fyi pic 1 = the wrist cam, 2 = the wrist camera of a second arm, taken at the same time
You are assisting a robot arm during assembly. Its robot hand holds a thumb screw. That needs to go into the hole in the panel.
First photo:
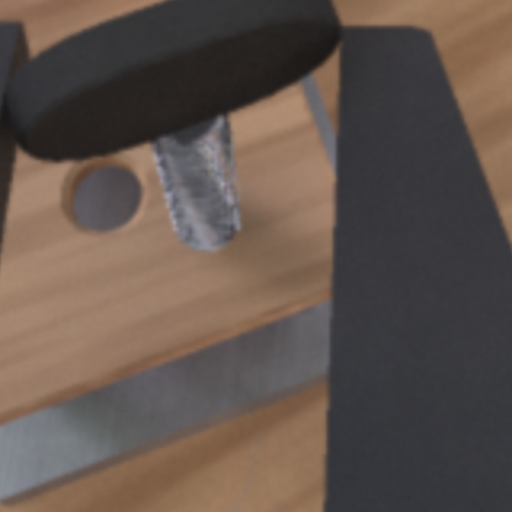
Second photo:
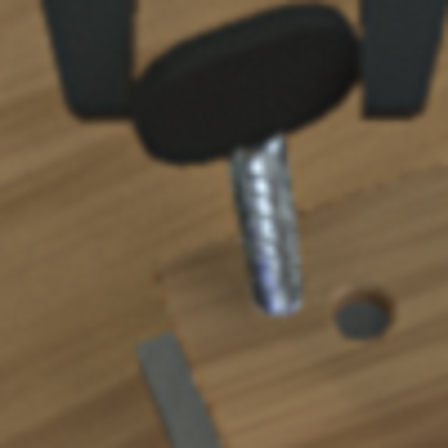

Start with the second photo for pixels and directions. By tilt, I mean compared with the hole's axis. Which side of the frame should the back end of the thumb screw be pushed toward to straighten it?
Right
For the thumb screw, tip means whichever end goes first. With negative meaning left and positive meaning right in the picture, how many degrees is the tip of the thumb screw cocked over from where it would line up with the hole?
2°
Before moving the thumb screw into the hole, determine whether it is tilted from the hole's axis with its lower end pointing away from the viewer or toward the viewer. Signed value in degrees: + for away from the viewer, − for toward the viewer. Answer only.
+2
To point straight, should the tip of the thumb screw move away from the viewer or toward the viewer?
toward
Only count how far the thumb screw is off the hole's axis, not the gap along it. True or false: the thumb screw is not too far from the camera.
False
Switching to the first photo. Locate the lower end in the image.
(207, 219)
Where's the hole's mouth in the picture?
(104, 193)
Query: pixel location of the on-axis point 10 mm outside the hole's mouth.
(86, 165)
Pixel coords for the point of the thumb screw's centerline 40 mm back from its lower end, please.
(178, 71)
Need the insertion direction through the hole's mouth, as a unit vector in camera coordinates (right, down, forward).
[0.01, 0.42, 0.91]
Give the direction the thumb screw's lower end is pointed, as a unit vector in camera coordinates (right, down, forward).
[-0.03, 0.45, 0.89]
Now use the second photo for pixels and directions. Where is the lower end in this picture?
(277, 294)
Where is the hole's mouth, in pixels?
(361, 311)
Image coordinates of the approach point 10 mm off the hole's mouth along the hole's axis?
(362, 265)
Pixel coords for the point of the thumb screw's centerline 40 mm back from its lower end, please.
(247, 88)
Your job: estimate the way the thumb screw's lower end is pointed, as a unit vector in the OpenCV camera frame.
[0.03, 0.65, 0.76]
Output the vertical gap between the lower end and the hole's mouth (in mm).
0 mm
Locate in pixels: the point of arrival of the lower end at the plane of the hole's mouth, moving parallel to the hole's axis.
(277, 295)
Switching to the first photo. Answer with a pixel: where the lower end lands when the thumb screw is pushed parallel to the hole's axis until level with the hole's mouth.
(207, 220)
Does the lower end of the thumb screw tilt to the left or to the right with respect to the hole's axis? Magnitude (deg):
Left, 2°
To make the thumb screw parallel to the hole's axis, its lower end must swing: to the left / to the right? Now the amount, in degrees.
Right, 2°
